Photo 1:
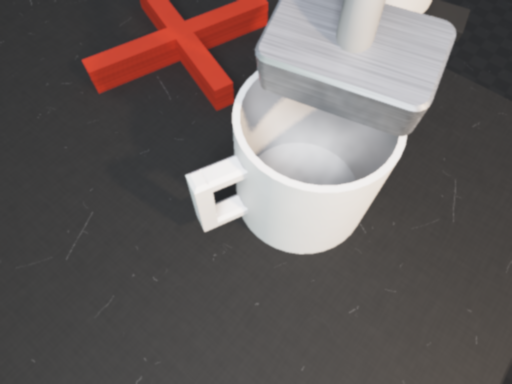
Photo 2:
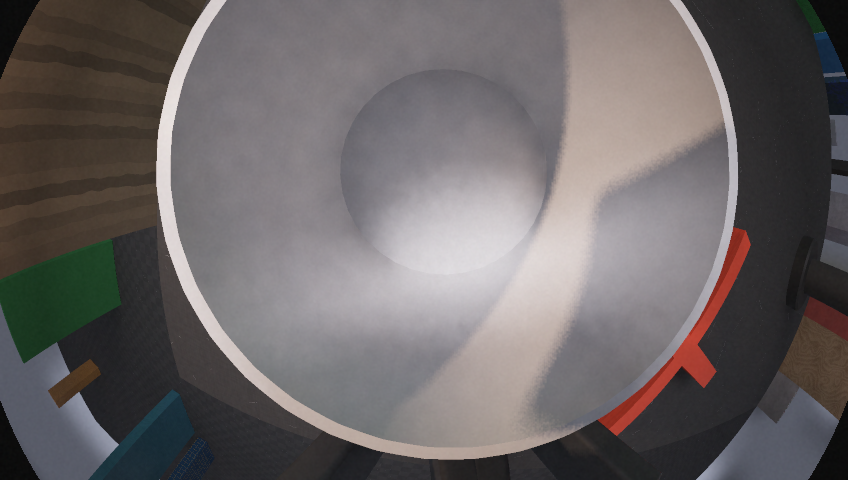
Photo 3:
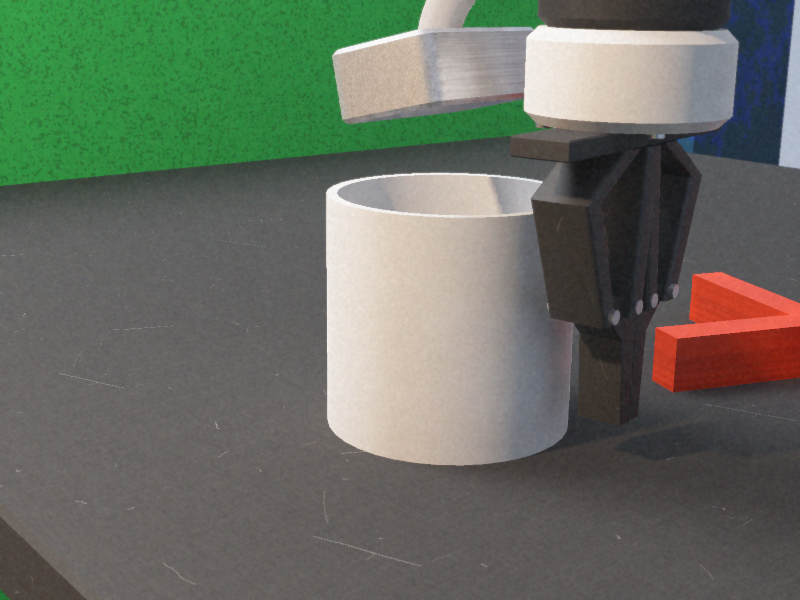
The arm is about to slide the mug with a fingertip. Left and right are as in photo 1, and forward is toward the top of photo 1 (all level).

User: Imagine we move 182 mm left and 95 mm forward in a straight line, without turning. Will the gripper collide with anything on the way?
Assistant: Yes
